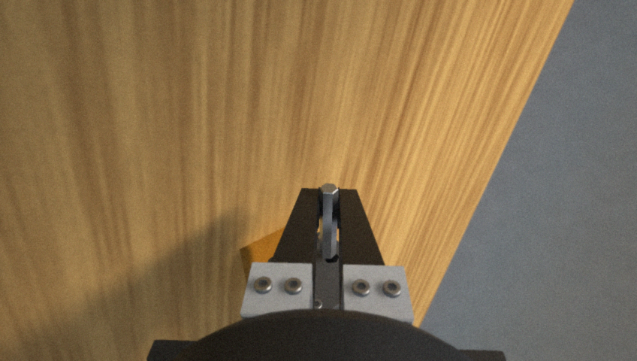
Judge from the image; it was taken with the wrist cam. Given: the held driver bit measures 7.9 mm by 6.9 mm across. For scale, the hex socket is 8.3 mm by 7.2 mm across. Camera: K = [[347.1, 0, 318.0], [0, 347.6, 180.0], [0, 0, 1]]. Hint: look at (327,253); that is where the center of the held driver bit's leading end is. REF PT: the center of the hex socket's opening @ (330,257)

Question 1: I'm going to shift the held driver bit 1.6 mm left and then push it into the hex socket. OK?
No. That move goes the wrong way. Roll the held driver bit 16° counterclockwise, as seen from its tail end. Move the held driver bit 1.6 mm right. Then slide it straight in.
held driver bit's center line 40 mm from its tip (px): (328,188)
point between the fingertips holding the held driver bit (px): (328,197)
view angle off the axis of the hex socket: 40°
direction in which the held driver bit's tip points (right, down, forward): [0.00, 0.80, 0.61]
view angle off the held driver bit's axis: 41°
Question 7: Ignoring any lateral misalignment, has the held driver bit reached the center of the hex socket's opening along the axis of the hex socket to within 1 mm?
no
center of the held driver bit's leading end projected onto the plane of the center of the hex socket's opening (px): (327,257)
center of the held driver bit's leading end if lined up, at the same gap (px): (331,253)
